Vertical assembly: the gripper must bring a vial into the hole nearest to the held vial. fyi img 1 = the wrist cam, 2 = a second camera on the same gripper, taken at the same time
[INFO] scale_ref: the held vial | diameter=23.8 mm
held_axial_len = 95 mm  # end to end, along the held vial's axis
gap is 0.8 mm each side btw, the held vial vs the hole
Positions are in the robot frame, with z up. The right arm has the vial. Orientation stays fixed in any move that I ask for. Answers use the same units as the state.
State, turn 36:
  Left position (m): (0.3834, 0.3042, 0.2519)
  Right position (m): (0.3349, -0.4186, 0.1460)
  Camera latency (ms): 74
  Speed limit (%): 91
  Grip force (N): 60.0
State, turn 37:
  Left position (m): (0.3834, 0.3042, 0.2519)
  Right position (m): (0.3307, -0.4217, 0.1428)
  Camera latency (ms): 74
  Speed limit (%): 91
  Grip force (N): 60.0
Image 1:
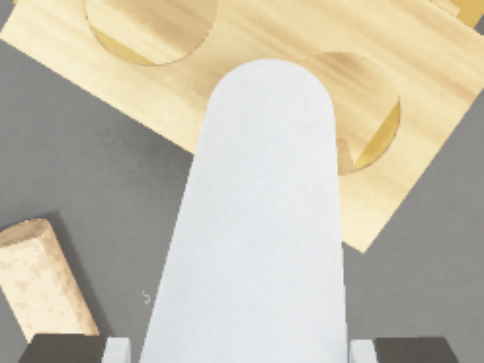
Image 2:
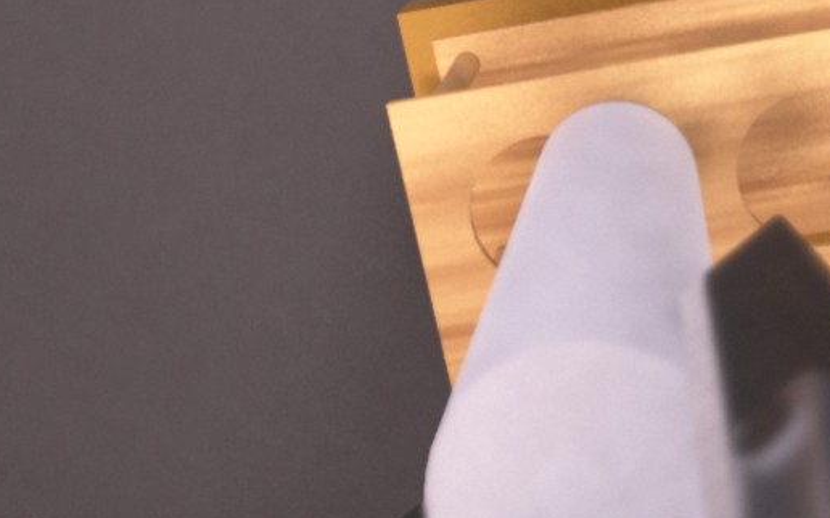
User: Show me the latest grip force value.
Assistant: 60.0 N
